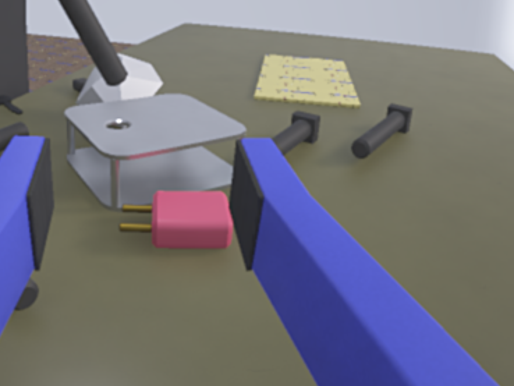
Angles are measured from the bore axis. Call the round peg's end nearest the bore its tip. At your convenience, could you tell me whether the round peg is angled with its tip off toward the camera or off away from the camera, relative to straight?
Away

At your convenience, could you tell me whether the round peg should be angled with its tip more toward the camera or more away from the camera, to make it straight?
Toward

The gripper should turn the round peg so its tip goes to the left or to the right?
So the tip goes to the left.

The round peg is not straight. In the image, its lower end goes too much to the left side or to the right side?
right
